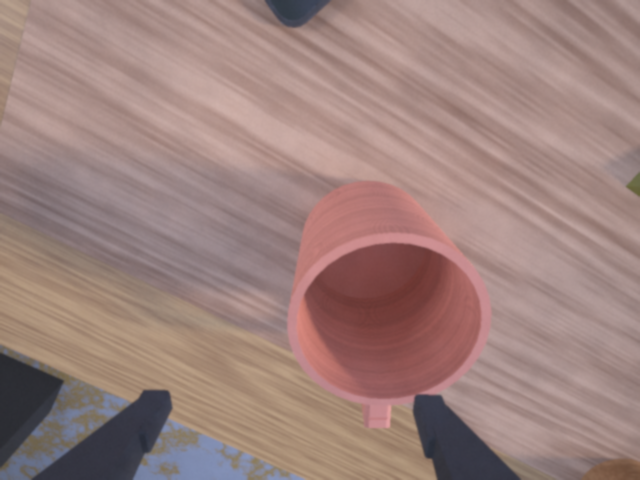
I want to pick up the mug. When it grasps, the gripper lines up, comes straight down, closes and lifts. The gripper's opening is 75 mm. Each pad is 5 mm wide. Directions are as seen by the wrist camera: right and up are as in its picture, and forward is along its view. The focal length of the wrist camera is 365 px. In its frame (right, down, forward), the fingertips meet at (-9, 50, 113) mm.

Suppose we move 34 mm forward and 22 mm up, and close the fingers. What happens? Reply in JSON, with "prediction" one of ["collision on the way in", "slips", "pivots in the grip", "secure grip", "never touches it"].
{"prediction": "secure grip"}

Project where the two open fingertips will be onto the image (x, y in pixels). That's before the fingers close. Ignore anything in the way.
(206, 309) and (392, 312)
